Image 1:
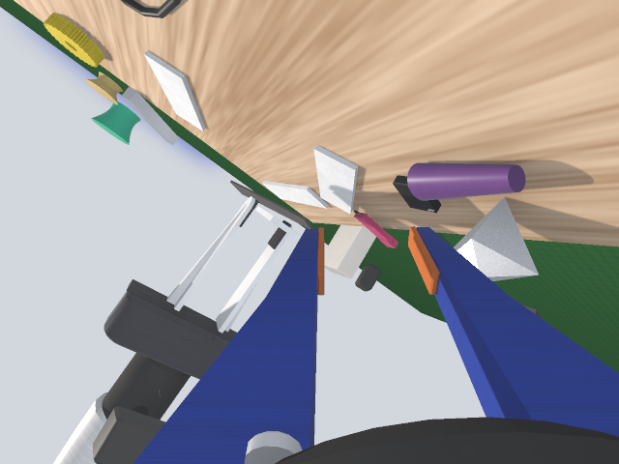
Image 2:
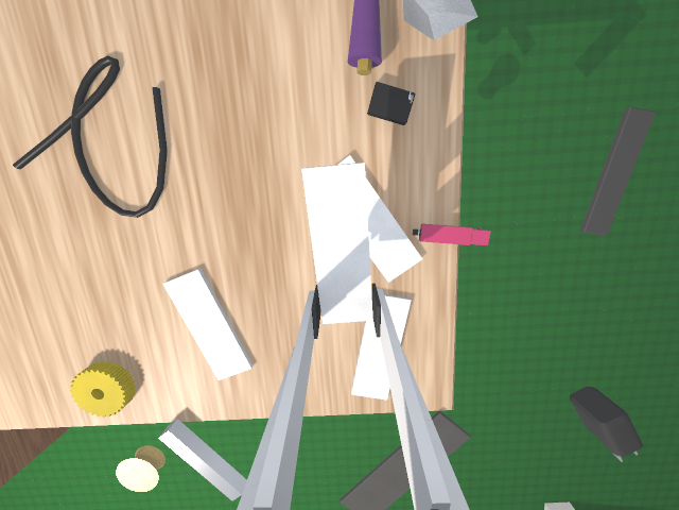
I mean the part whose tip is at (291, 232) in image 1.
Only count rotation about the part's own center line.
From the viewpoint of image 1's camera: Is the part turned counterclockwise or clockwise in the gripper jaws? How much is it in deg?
0°
